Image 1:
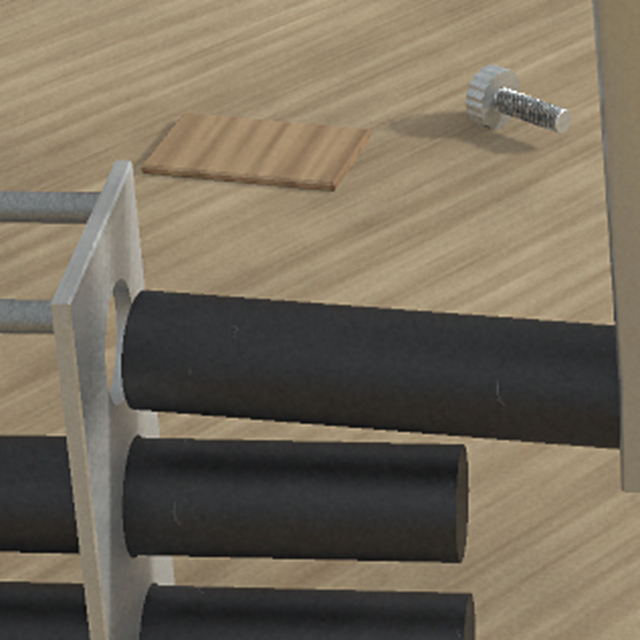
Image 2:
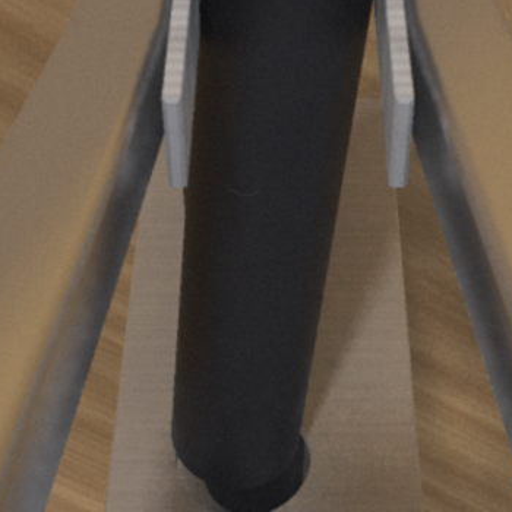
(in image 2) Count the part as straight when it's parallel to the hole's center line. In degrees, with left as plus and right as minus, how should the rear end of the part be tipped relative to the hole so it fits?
+5.3°
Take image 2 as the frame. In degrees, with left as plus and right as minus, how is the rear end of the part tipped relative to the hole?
-5.3°
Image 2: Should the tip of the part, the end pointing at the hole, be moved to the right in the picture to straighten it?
Yes
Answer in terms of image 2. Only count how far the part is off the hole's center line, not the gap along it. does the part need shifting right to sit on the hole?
yes
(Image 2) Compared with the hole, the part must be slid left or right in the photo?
Right
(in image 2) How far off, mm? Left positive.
1.0 mm
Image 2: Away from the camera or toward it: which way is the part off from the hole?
away
